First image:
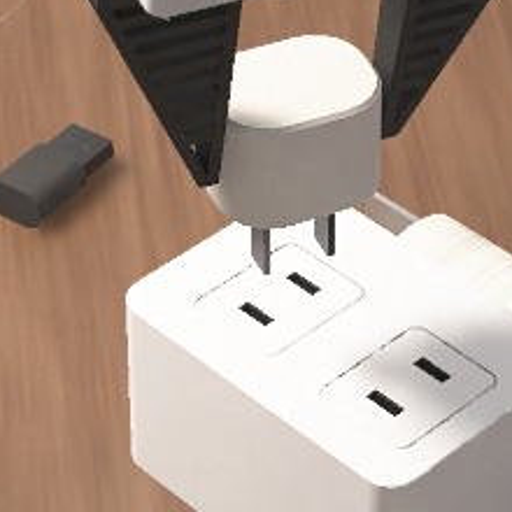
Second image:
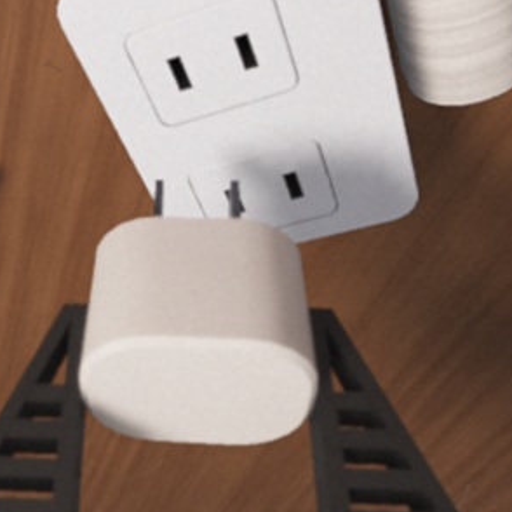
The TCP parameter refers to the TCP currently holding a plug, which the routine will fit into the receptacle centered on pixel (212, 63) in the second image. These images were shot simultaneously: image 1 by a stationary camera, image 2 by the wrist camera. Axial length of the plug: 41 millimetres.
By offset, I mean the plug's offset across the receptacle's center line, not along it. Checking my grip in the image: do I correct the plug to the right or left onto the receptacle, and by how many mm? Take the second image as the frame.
Right, 3.9 mm
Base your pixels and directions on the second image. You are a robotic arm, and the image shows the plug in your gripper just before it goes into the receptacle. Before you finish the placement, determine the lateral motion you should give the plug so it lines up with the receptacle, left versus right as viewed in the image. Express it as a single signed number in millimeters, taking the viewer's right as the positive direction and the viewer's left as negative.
+3.9 mm
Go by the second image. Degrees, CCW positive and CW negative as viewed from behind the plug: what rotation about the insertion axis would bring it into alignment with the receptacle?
21°
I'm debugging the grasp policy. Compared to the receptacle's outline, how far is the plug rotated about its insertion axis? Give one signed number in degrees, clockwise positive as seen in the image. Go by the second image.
21°
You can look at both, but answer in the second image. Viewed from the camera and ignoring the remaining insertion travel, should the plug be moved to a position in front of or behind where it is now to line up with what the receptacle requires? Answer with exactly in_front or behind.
in_front
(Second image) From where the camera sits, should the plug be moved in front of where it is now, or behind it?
in front
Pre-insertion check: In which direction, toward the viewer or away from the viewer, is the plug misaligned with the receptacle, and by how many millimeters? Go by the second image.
Away from the viewer, 12.3 mm
